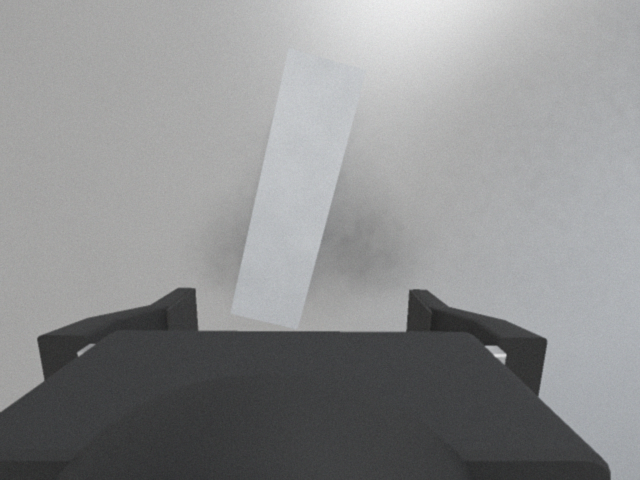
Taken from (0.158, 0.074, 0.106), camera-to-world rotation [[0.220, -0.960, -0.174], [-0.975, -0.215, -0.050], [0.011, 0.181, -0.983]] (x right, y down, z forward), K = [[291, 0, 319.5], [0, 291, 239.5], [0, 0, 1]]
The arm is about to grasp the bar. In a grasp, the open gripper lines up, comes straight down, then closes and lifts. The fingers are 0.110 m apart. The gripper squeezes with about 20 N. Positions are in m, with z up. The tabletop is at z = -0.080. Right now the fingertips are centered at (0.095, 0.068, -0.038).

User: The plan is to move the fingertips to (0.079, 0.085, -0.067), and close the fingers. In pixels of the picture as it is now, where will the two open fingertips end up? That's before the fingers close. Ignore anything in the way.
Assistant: (184, 306) and (359, 307)

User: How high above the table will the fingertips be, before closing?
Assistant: 0.013 m

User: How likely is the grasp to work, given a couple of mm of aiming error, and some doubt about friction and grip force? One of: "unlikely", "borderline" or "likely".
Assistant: likely
